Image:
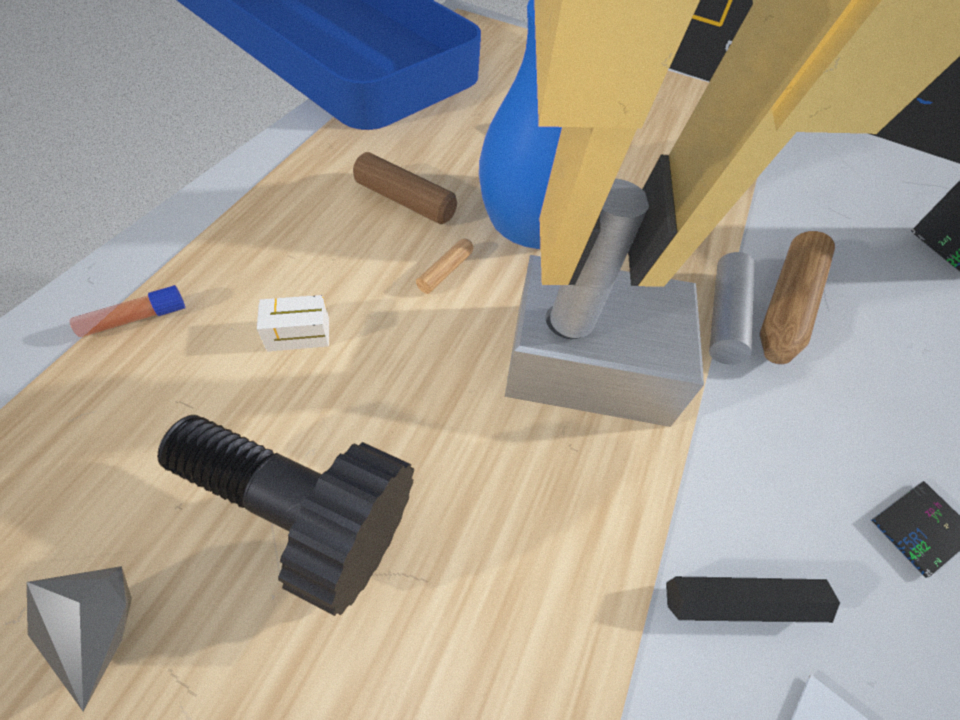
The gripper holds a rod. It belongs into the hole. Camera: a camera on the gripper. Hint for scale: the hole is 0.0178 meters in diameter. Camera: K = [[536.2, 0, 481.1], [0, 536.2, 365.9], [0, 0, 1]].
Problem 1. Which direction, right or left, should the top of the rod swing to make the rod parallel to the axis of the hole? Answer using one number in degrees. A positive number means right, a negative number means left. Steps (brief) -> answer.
Tip at (572, 319)
50 mm back along its center line: (613, 214)
If it were straight, that would be at (608, 213)
The difference has a component of 5.1 px right
At about 3.44 px/mm, that's 5.1 / 3.44 = 1.5 mm
Its top leans asin(1.5 / 50) = 2° that way, so its tip points left
Answer: -2

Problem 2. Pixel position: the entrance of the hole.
(568, 320)

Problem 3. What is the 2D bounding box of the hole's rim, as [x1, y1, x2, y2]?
[545, 302, 592, 339]

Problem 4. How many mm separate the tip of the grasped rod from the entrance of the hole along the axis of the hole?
3.0 mm

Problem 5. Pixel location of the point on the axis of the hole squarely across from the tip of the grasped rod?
(570, 315)

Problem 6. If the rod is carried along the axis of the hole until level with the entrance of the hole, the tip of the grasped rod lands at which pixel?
(570, 324)
